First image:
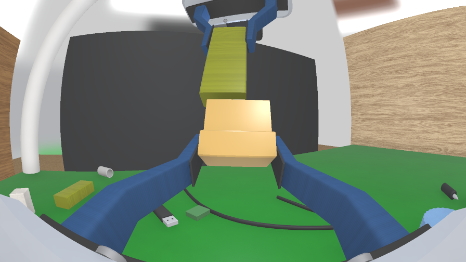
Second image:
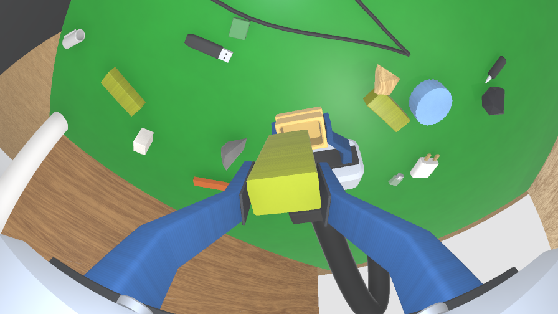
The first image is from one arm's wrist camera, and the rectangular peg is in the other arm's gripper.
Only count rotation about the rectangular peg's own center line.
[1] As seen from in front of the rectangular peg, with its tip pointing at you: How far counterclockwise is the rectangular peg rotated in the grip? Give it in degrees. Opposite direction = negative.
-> -10.1

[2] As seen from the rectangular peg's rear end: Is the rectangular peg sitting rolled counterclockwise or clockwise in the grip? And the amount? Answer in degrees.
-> 10.1° counterclockwise

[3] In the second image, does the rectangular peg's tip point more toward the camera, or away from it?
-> Away

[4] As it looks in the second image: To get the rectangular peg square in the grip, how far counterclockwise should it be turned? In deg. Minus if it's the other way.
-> -10.1
